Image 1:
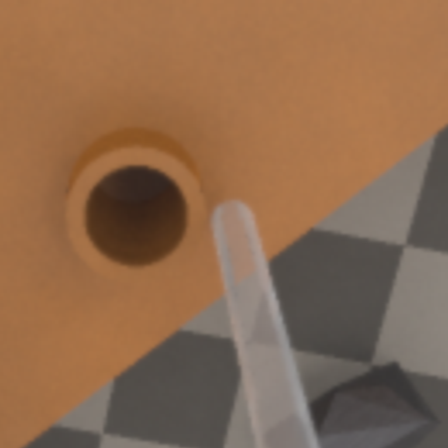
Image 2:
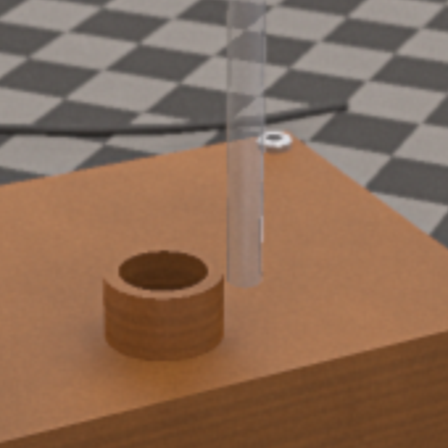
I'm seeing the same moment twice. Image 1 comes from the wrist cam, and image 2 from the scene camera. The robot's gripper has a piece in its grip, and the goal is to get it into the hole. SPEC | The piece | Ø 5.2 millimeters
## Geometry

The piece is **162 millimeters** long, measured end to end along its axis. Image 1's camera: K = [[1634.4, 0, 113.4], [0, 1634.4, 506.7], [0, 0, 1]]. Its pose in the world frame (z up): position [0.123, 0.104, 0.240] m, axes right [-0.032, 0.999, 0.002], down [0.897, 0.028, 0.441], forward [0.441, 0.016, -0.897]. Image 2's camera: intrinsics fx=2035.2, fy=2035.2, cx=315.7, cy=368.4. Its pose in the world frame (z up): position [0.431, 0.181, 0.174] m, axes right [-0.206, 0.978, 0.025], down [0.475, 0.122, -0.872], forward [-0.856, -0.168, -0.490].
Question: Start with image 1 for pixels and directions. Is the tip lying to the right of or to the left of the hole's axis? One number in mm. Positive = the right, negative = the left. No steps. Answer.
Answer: 11.7
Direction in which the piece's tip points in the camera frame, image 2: [-0.03, 0.87, 0.49]
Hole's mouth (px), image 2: [163, 270]

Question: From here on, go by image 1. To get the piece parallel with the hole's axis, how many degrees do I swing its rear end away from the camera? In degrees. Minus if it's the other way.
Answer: 0
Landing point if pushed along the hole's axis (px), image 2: [244, 280]
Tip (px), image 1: [232, 220]
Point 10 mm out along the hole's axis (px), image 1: [137, 240]
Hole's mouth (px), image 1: [136, 216]
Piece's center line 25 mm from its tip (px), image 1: [248, 286]
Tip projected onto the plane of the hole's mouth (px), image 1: [232, 220]
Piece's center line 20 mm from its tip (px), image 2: [245, 149]
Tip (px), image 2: [244, 279]

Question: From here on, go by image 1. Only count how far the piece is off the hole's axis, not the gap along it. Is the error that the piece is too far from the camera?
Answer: Yes
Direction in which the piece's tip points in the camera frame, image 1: [0.00, -0.45, 0.90]
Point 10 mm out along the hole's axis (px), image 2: [162, 207]
